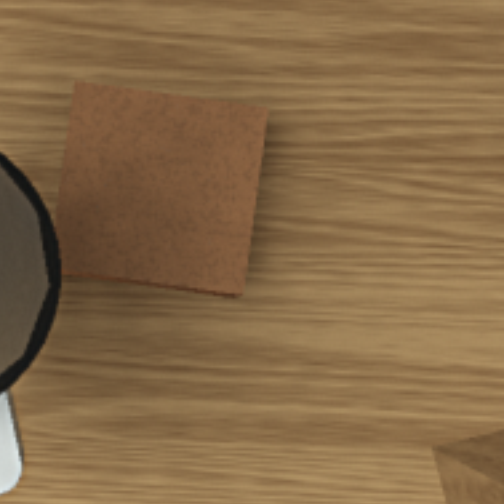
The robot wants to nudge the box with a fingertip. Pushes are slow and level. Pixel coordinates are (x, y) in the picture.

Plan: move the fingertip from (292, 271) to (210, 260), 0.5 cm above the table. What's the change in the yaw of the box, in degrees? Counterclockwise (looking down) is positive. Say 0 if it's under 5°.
-6
